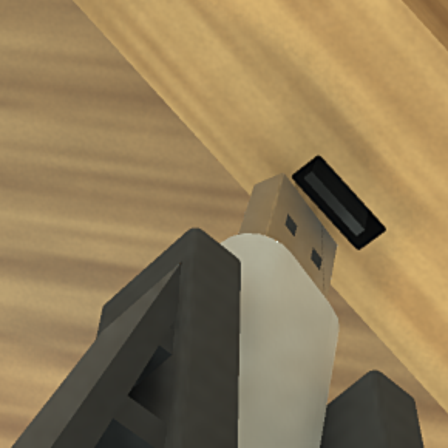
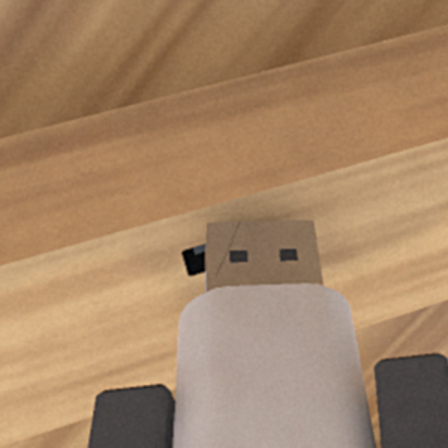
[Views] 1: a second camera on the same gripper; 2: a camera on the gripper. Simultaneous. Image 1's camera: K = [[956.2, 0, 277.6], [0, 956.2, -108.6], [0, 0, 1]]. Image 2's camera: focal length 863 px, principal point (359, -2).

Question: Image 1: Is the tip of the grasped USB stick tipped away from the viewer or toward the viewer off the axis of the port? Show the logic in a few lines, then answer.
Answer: If it were straight, the grasped USB stick would be seen about 31° from end-on
It's seen about 42° from end-on
Its back end leans 42 - 31 = 11° away from the viewer, so its tip points toward the viewer
So: toward
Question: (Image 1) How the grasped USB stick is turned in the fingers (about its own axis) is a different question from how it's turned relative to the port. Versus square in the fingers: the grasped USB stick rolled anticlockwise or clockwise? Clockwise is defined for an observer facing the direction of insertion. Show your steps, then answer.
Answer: Across its tip, its midline runs from (280, 220) to (311, 207)
Square in the fingers, that would run from (283, 222) to (309, 205)
So it's rolled about 11° clockwise
So: clockwise
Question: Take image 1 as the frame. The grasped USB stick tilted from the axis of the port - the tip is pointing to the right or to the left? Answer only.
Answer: left
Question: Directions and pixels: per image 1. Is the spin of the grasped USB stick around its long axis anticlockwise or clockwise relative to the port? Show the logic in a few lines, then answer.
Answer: Across its tip, its midline runs from (280, 220) to (311, 207)
Matched to the port, that would run from (283, 223) to (309, 205)
So it's rolled about 11° clockwise
So: clockwise
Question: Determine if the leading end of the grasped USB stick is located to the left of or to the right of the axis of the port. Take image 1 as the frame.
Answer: left
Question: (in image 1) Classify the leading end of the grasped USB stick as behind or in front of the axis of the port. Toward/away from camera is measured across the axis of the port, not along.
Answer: behind
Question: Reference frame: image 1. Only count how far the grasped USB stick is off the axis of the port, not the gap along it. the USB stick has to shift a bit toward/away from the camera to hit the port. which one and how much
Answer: toward, 1.9 mm
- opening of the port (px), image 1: (338, 202)
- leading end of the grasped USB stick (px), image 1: (296, 214)
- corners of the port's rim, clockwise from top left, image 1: (289, 176), (318, 153), (387, 229), (358, 251)
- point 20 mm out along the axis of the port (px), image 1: (311, 302)
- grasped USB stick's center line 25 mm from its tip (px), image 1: (251, 392)
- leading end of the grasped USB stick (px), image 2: (260, 235)
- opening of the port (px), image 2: (236, 248)
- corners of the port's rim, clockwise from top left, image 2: (180, 250), (285, 219), (290, 246), (188, 277)
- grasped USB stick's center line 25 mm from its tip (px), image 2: (274, 431)
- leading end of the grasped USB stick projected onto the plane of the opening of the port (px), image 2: (255, 219)
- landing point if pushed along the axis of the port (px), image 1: (299, 204)
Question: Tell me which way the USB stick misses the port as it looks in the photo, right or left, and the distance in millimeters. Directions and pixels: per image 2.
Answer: Right, 2.9 millimeters
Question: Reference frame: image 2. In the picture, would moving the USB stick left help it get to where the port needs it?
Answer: Yes
